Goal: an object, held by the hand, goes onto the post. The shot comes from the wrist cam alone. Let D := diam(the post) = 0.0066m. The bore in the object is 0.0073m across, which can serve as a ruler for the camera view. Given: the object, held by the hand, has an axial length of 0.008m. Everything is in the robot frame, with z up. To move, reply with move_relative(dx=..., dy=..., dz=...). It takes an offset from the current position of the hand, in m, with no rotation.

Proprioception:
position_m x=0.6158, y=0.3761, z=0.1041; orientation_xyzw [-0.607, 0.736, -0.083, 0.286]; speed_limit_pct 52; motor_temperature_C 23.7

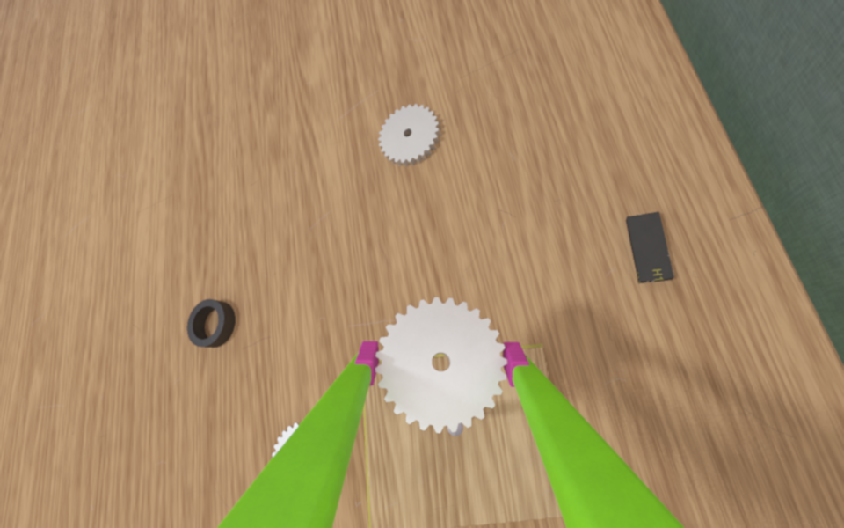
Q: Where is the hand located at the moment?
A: x=0.6158, y=0.3761, z=0.1041
